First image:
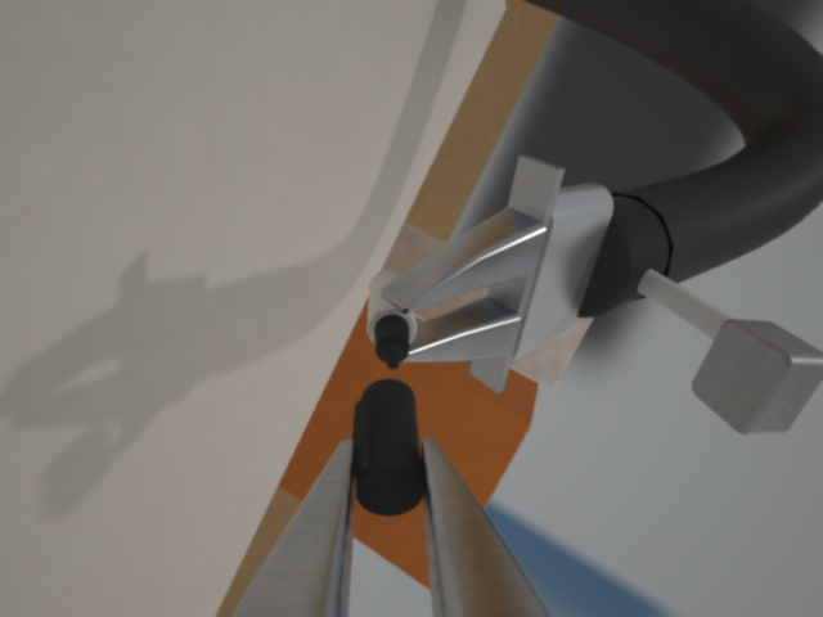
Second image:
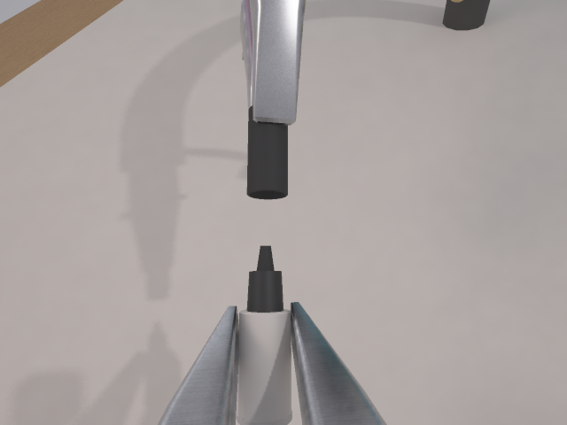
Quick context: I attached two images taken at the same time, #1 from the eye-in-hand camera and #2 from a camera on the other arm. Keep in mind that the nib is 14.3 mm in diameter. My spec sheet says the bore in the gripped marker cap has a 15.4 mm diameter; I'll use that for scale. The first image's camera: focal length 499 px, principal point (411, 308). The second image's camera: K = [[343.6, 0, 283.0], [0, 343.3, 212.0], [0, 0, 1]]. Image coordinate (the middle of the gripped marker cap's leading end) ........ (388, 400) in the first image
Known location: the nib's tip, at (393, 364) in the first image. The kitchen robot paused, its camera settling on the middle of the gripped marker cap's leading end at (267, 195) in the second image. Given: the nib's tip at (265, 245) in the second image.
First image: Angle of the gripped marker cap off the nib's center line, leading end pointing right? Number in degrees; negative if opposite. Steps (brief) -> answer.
Leading end at (388, 400)
30 mm back along its center line: (389, 470)
If it were straight, that would be at (389, 470)
The difference has a component of 0.2 px right
At about 3.76 px/mm, that's 0.2 / 3.76 = 0.1 mm
Its rear end leans asin(0.1 / 30) = 0° that way
So: 0
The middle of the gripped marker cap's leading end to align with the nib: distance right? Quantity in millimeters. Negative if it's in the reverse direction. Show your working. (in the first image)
Leading end at (388, 400), nib at (393, 364)
Gap along the axis ≈ 21.4 mm
Pushed straight on, it lands at (387, 362)
Its miss has a component of 5.3 px left
Scale that way ≈ 2.8 px/mm
Offset = 5.3 / 2.8 = 1.9 mm
So: +1.9
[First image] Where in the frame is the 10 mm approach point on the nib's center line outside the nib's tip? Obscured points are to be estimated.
(393, 381)
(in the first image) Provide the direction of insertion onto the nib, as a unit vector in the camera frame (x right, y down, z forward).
[-0.05, -0.46, 0.89]
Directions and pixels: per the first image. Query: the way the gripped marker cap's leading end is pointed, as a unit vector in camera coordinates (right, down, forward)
[-0.05, -0.46, 0.89]
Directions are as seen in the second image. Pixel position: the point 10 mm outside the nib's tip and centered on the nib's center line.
(265, 221)
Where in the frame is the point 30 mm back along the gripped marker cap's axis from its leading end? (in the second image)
(268, 127)
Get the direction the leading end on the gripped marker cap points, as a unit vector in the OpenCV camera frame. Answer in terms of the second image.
[0.00, 0.98, -0.18]
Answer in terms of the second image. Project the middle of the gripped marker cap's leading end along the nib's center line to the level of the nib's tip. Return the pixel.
(267, 246)
